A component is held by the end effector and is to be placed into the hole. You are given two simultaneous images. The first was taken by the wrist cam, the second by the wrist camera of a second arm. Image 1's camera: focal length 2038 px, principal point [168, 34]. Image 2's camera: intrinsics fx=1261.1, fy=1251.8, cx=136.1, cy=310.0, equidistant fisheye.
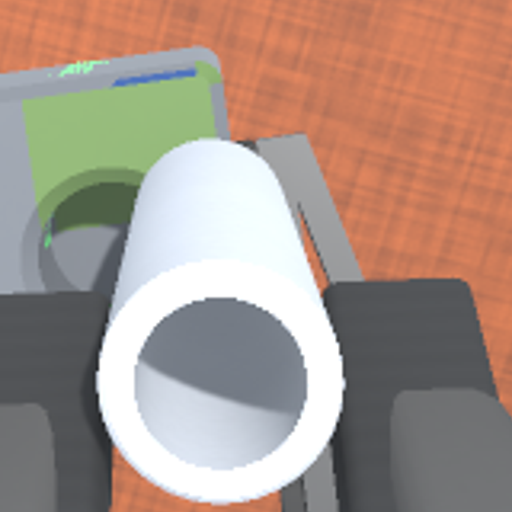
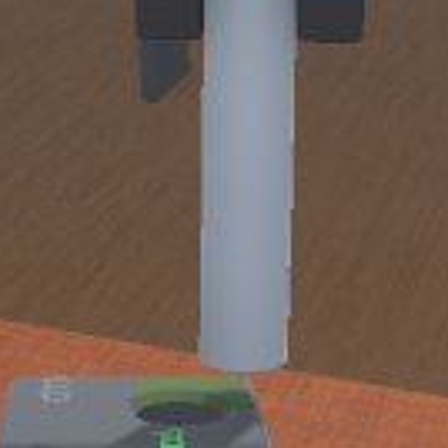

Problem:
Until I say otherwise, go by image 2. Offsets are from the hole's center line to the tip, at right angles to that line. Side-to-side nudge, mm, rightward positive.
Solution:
-9 mm
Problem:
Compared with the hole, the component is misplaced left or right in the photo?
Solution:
Right
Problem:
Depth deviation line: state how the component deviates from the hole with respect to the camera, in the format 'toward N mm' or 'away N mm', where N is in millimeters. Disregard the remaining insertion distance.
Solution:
away 4 mm
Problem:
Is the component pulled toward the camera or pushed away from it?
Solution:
pushed
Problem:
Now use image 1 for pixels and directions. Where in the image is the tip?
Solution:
[210, 214]
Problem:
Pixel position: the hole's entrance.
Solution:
[112, 259]
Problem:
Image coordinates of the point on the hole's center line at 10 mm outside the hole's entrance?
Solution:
[106, 277]
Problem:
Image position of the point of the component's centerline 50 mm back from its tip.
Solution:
[217, 324]
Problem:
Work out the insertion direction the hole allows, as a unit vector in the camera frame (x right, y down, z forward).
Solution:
[0.02, -0.04, 1.00]
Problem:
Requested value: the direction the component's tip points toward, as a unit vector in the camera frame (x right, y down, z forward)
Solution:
[0.01, -0.04, 1.00]
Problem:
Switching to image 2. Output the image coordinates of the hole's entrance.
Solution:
[180, 406]
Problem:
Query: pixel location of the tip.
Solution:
[243, 358]
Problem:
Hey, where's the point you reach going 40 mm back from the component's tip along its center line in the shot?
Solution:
[248, 83]
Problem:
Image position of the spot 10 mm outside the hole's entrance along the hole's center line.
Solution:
[181, 339]
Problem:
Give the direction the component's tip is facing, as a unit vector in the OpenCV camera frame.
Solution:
[0.00, 0.97, 0.25]
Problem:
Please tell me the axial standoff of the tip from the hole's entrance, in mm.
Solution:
6 mm
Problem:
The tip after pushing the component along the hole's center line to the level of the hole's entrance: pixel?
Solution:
[242, 398]
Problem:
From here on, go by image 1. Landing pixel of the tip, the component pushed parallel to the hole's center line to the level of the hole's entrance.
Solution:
[210, 205]
